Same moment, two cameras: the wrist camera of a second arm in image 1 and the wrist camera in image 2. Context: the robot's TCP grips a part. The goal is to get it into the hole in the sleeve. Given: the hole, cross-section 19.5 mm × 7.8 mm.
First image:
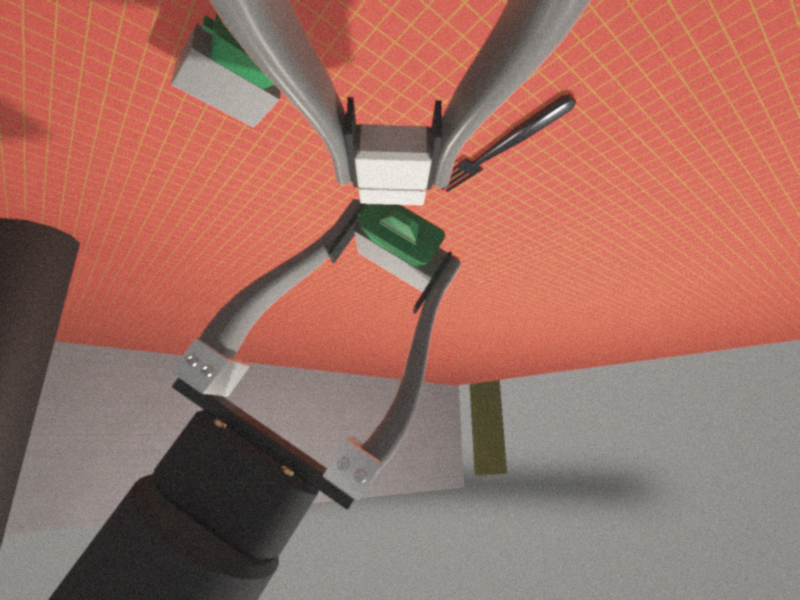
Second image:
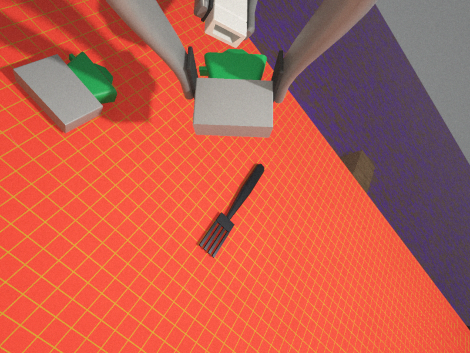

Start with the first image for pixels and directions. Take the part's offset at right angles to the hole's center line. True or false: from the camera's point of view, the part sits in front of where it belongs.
True
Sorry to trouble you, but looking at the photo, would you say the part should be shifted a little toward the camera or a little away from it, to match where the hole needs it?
away
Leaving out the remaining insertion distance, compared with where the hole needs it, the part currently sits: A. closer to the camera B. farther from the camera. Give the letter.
A
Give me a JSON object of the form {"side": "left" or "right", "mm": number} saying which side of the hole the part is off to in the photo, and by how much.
{"side": "right", "mm": 5.0}
